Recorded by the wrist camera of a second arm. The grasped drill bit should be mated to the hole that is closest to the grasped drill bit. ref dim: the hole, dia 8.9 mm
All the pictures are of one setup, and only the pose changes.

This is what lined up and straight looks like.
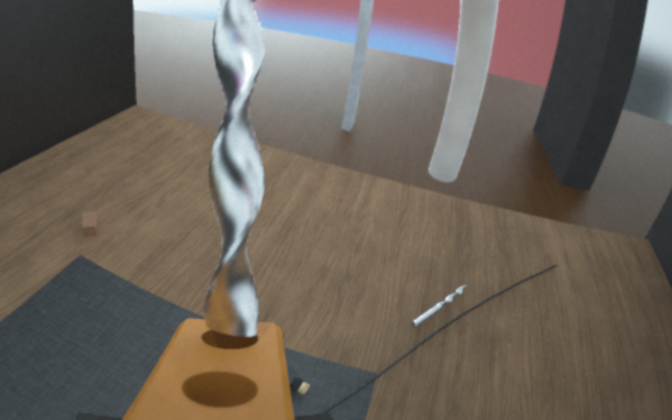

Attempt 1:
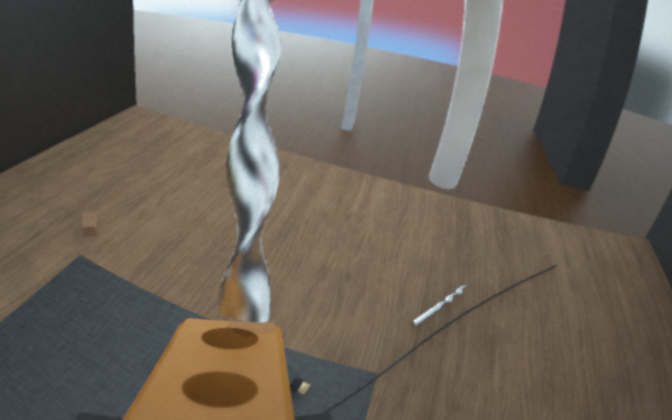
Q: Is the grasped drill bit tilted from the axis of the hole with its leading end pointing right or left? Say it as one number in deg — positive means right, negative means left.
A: -1
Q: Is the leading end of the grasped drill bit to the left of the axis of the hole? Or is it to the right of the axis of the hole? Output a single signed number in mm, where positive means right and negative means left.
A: 1.9
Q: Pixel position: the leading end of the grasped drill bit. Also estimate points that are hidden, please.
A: [243, 316]
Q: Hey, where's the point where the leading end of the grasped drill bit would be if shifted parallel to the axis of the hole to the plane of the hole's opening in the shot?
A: [242, 332]

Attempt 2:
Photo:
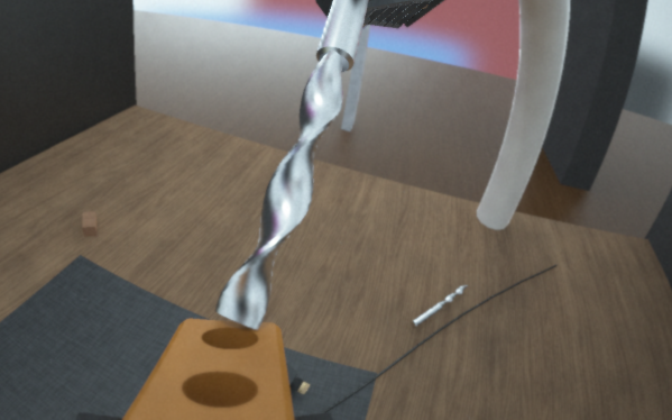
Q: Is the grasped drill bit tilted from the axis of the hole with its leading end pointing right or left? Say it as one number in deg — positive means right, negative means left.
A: -21
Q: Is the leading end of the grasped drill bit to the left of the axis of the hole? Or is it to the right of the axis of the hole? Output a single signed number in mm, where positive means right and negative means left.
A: 0.8
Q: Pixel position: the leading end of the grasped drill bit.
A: [235, 320]
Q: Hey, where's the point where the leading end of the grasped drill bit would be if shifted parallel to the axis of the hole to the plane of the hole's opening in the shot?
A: [235, 327]

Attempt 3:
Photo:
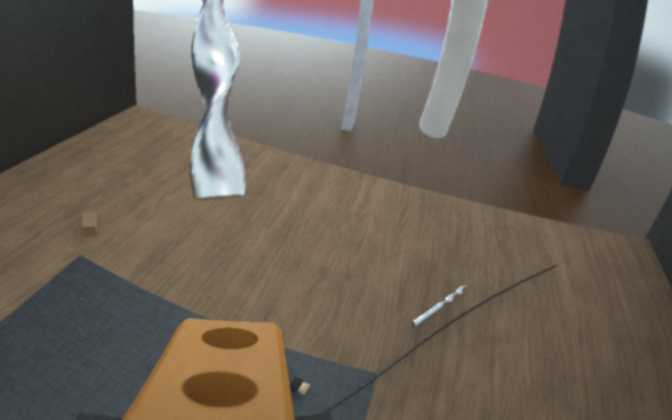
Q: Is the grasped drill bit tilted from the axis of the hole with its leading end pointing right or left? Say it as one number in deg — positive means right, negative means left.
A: 3
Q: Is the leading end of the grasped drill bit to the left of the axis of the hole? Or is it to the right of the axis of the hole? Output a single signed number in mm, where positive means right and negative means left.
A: -2.7
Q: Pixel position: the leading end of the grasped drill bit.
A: [218, 197]
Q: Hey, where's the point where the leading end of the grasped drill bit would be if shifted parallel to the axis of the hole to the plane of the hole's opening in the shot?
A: [212, 337]

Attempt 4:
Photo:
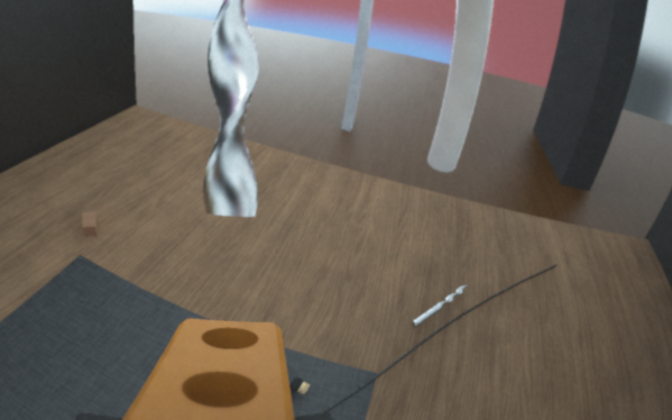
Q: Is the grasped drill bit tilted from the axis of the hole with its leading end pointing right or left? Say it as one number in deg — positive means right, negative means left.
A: 0
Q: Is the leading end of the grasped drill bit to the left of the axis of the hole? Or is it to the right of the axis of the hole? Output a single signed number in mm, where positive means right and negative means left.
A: -0.9
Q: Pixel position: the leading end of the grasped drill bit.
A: [229, 214]
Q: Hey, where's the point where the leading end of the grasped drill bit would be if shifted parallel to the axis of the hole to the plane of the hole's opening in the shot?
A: [224, 333]
